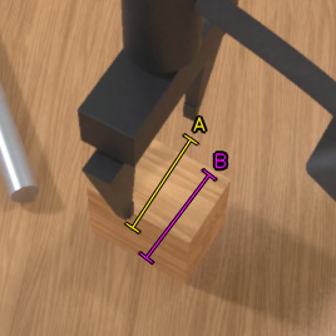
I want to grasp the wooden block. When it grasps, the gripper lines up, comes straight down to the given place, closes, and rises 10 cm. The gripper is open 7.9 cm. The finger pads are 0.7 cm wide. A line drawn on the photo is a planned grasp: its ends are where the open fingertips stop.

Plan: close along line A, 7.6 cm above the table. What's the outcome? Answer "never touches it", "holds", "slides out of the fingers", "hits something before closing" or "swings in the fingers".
never touches it
